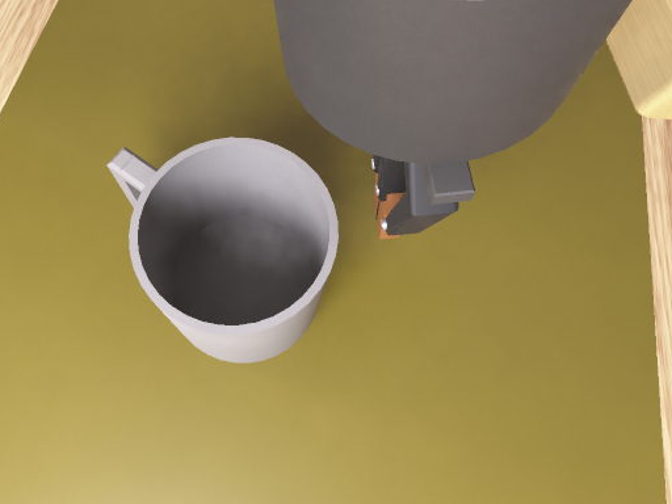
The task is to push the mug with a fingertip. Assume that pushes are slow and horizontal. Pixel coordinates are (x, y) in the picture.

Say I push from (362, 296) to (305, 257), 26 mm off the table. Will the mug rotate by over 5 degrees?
Yes.
